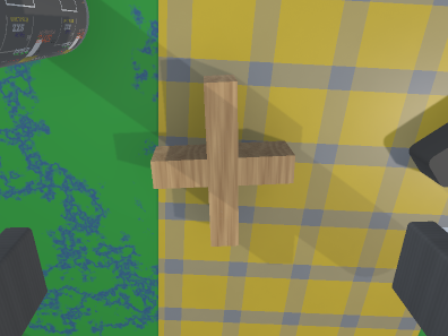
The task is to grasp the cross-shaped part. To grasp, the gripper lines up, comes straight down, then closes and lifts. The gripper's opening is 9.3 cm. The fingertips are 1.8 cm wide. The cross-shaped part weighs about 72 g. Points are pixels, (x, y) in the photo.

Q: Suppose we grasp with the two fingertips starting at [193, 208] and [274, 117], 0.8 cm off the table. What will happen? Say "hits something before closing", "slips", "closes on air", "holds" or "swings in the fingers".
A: holds
